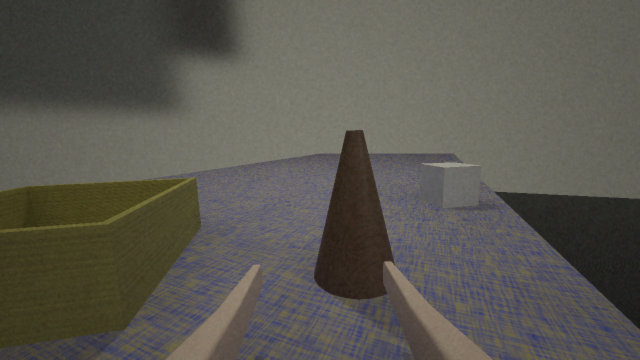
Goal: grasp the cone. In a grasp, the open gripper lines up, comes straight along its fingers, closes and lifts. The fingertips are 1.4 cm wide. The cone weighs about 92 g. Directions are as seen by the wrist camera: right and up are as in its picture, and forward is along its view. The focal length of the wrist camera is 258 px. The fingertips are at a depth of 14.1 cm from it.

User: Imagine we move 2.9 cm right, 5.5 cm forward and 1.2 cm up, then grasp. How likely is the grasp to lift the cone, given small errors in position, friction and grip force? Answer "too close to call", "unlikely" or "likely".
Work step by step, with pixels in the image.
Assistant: Open fingertips: [316, 232] and [403, 230]
Their height above the table: 3.7 cm
Way in: clear.
The fingers overlap it by 2.2 cm from their tips.
Width at the pads: 4.9 cm
Once gripped, the pads press on it about 15° from head-on.
Weight: about 92 g
Center of mass: [354, 233]
The pads can hold that.
Answer: likely

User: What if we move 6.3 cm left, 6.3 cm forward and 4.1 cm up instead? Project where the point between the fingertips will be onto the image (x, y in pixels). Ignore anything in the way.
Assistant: [241, 192]

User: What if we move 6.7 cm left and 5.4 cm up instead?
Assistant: [199, 174]

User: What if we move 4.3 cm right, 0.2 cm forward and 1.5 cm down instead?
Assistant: [399, 300]

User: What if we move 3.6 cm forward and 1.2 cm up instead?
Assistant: [321, 236]

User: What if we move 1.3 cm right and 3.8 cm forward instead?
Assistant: [341, 253]

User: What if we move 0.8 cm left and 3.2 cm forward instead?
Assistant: [309, 255]

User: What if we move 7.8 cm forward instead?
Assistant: [321, 240]

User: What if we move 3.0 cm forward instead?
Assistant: [322, 257]
